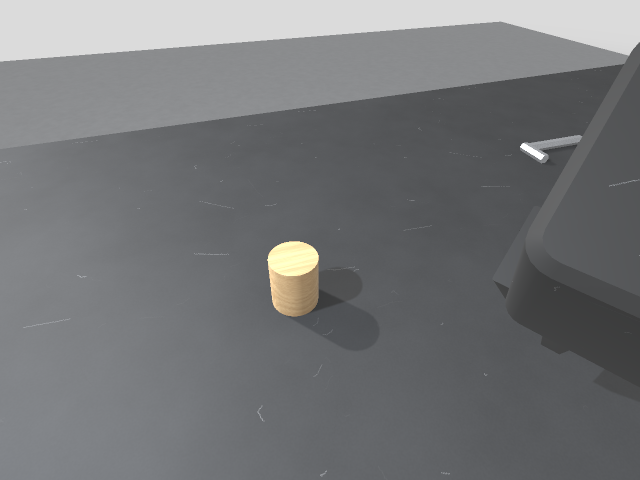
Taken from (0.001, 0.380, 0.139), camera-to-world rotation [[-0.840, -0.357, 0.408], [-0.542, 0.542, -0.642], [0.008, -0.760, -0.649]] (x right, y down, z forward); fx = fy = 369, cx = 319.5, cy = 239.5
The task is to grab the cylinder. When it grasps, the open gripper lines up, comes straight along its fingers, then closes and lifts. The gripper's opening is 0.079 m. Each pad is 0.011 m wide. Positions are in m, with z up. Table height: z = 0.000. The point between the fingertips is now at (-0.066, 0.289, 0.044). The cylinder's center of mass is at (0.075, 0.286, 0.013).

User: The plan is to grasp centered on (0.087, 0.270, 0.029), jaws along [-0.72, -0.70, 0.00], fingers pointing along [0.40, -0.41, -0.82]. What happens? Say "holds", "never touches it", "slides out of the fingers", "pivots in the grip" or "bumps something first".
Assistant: never touches it
